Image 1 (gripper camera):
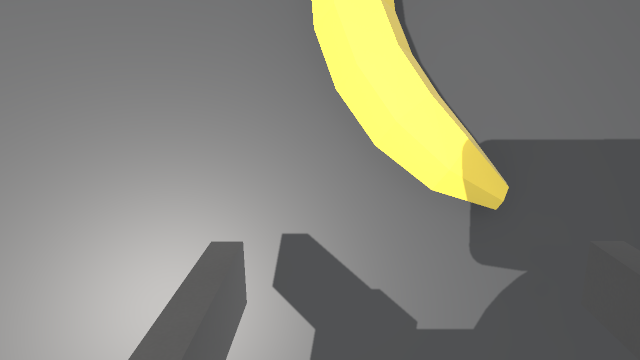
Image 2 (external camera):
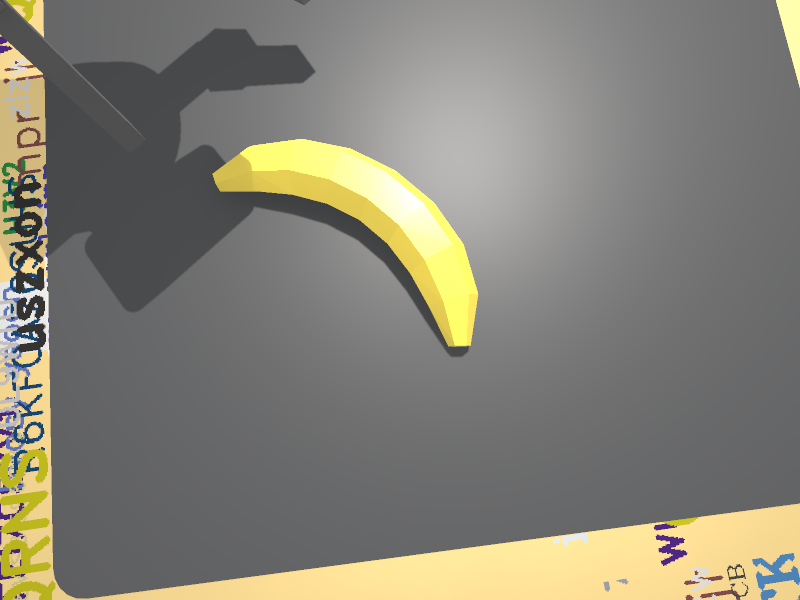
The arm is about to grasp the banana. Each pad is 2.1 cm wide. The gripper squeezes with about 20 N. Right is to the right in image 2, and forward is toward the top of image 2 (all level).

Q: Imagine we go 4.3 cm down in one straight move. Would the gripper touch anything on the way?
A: Yes
